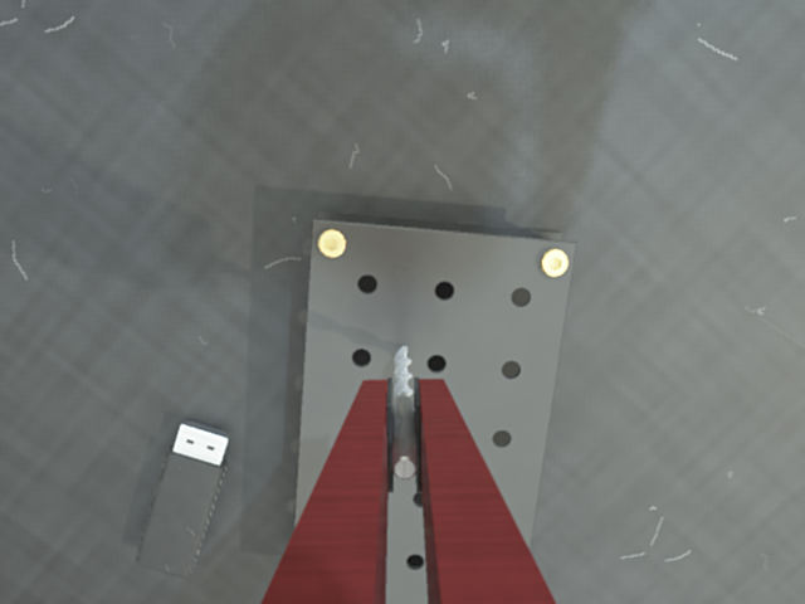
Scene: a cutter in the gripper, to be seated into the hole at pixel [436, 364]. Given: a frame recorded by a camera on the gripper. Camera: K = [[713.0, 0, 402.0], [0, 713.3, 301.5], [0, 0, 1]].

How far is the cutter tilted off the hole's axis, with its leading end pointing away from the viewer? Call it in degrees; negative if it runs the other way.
1
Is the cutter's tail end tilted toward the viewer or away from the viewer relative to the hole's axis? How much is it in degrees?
toward, 1 degree
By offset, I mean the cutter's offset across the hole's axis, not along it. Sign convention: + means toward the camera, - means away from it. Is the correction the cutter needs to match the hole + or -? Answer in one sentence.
The correction is -.
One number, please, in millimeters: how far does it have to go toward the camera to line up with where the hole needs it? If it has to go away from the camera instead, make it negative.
-4.4 mm
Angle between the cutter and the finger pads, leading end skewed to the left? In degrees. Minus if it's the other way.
0
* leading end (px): (402, 353)
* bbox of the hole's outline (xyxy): [426, 354, 446, 373]
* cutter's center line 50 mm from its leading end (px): (404, 429)
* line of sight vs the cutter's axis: 17 degrees
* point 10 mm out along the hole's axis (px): (439, 377)
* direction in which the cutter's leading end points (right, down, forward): [-0.01, -0.23, 0.97]
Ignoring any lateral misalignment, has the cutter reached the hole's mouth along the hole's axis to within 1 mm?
yes
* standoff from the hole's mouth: 0.0002 m
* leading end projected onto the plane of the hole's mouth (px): (402, 352)
